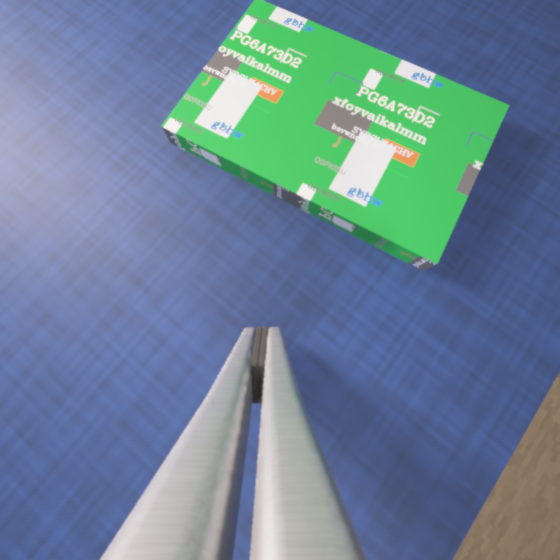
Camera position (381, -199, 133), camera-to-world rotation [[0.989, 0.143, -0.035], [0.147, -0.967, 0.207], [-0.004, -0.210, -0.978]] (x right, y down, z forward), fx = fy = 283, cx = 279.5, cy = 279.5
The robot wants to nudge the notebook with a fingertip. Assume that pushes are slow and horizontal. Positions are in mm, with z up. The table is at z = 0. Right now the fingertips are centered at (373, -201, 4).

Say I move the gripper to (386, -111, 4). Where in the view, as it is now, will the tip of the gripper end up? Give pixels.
(316, 166)

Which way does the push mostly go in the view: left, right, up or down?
up

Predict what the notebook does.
It slides along with almost no turn.
